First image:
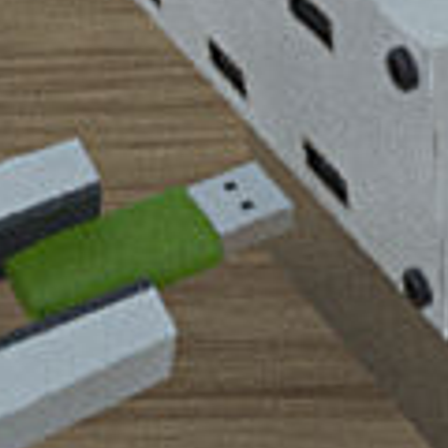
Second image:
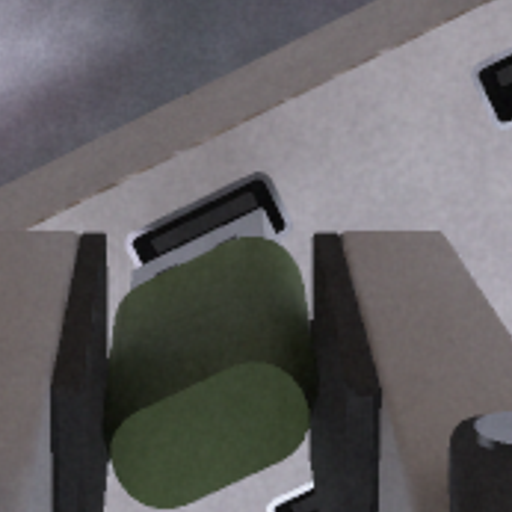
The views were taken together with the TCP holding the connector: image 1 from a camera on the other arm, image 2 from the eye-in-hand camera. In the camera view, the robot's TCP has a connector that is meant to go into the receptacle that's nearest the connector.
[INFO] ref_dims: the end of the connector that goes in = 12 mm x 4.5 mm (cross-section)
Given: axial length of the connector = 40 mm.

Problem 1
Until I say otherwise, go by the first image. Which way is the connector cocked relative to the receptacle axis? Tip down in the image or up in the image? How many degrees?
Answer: 0°
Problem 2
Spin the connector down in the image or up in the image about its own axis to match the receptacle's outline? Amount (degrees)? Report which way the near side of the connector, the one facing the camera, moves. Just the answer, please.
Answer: 0°
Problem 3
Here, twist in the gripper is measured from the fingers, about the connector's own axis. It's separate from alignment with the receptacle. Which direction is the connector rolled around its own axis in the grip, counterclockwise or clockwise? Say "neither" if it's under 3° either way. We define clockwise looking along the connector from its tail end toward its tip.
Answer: Counterclockwise
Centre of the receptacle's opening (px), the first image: (325, 172)
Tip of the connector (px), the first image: (275, 193)
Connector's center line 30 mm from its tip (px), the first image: (86, 270)
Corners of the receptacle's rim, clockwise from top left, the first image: (304, 137), (345, 181), (348, 208), (306, 164)
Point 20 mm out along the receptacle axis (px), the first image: (203, 222)
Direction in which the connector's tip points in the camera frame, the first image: [0.89, -0.35, 0.29]
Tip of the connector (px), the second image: (208, 262)
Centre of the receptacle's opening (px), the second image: (208, 234)
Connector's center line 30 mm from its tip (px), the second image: (209, 384)
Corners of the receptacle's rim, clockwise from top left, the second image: (129, 240), (261, 176), (288, 228), (156, 291)
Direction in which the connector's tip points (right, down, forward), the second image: [0.01, -0.29, 0.96]
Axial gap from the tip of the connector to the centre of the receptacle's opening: 8 mm
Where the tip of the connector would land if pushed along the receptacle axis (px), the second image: (208, 235)
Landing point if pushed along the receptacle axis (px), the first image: (326, 172)
